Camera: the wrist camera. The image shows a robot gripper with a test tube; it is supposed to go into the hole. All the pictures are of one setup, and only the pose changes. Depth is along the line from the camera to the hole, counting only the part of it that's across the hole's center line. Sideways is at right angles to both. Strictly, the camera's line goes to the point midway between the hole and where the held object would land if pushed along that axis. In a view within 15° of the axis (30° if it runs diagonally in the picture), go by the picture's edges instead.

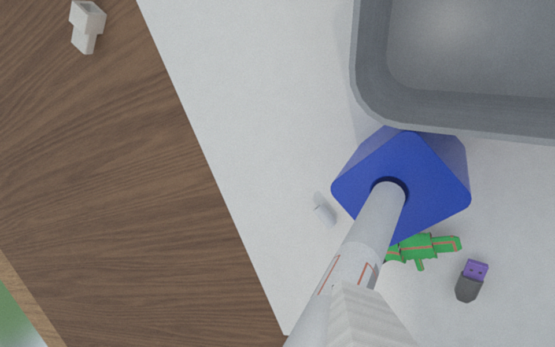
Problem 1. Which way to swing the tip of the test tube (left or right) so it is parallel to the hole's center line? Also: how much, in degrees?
left, 2°
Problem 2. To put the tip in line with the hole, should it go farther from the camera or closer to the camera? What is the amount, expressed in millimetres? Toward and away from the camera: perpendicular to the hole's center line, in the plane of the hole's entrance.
closer, 0.2 mm
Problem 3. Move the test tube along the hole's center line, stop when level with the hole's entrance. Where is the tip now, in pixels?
(388, 193)

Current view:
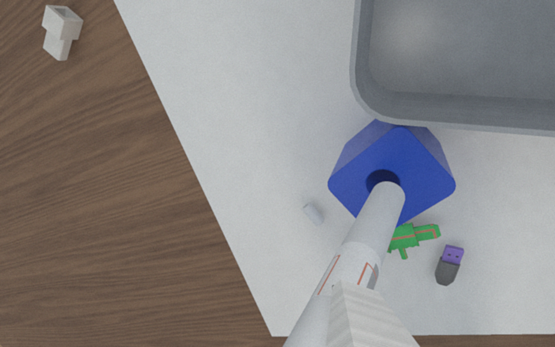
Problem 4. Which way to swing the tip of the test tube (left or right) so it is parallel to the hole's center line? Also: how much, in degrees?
left, 9°
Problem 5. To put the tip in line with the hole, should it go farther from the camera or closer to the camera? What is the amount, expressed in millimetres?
farther, 2.2 mm
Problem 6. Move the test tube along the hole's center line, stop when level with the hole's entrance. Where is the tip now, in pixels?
(389, 181)

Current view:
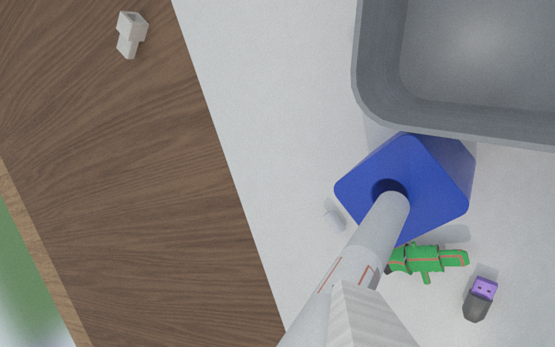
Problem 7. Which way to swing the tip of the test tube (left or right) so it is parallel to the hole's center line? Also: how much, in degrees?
right, 2°
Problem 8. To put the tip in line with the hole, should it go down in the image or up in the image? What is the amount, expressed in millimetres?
up, 2.0 mm
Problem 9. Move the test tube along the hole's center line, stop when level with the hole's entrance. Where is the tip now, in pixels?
(395, 201)

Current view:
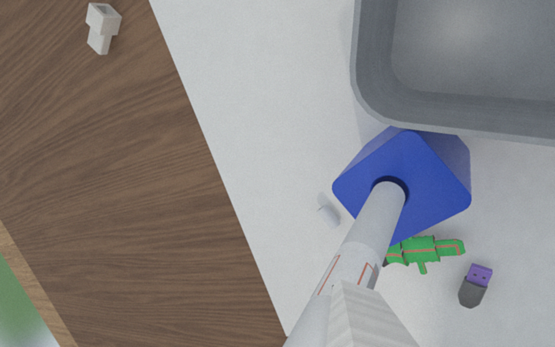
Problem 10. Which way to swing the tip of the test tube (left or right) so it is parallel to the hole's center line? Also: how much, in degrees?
0°
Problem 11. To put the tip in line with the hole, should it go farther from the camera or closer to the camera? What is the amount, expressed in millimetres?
0.0 mm
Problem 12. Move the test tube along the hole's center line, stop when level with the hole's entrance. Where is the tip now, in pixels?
(389, 193)

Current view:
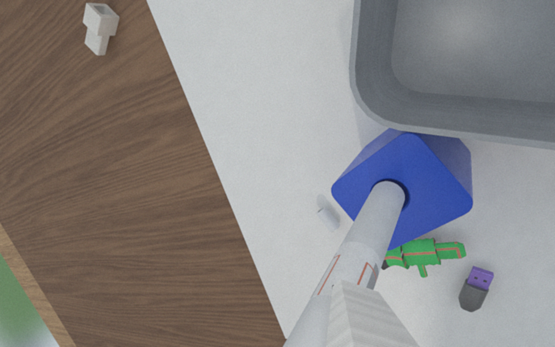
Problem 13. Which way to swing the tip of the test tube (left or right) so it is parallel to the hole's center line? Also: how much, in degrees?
0°
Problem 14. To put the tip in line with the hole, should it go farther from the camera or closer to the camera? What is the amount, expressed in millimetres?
farther, 0.2 mm
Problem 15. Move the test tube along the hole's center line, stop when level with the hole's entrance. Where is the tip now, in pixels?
(388, 195)

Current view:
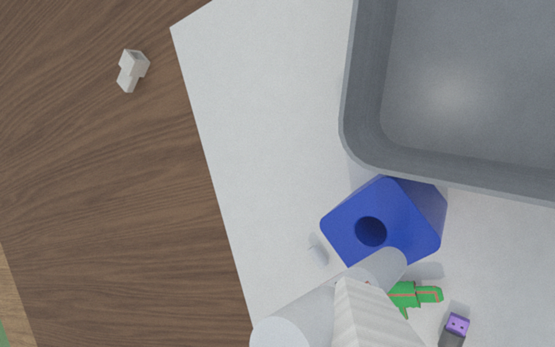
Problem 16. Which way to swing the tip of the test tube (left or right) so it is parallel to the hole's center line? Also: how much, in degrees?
left, 8°
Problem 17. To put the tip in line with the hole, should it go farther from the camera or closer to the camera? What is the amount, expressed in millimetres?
closer, 2.2 mm
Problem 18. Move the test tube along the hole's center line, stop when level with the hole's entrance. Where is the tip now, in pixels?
(395, 251)

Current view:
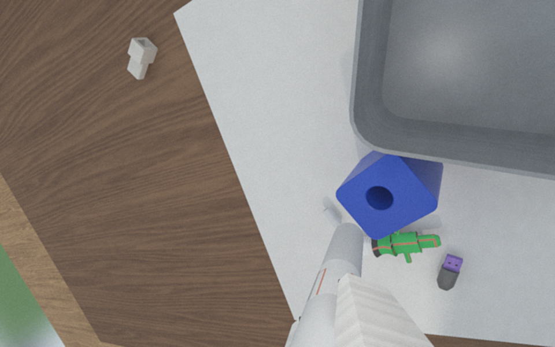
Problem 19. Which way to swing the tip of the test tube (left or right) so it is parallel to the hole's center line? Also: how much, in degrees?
right, 5°
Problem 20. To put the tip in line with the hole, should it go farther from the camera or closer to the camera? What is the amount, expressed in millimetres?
farther, 0.9 mm
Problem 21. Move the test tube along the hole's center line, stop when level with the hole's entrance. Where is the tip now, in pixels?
(372, 194)

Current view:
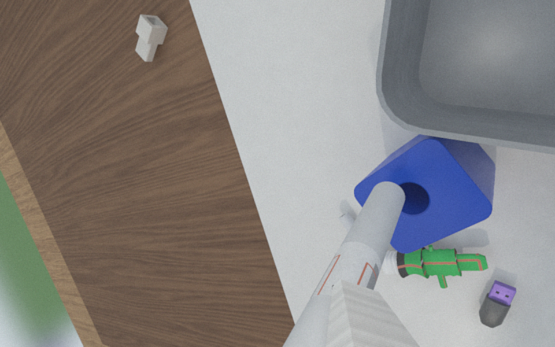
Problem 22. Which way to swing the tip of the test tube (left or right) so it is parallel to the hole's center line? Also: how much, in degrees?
right, 5°
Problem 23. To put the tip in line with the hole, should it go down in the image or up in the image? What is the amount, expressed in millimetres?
down, 4.7 mm
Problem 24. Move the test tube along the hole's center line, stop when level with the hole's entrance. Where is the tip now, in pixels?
(394, 187)
